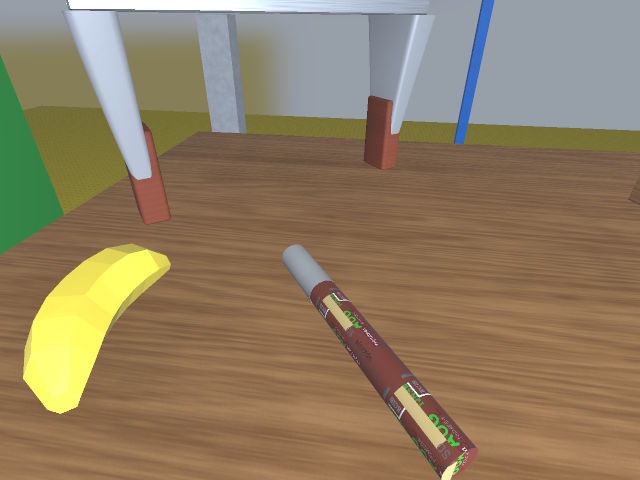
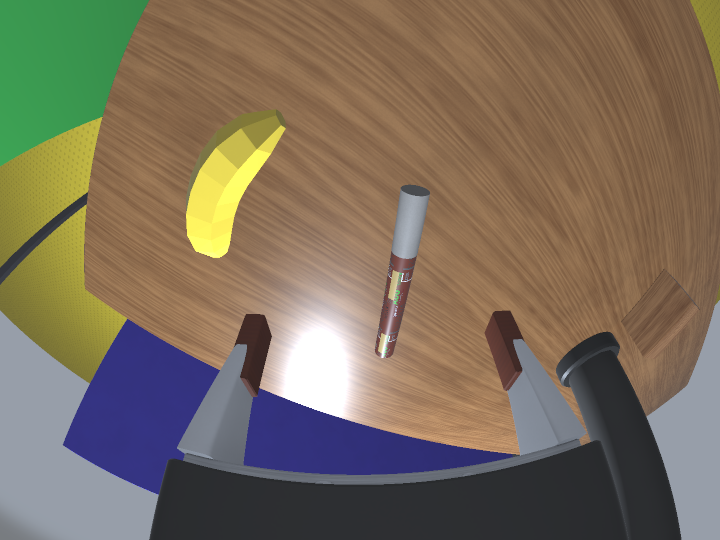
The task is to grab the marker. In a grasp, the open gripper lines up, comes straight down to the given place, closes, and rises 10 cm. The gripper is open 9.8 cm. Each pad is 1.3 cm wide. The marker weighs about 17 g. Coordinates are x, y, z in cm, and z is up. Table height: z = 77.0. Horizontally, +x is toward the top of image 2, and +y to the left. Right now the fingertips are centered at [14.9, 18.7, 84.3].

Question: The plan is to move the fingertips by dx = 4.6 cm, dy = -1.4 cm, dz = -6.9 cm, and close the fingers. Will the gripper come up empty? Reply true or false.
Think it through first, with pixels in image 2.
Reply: Open fingertips: [310, 169] and [486, 173]
Their height above the table: 0.4 cm
Way in: clear.
Between the pads: nothing. They close 0.4 cm to the side of it.
Answer: true
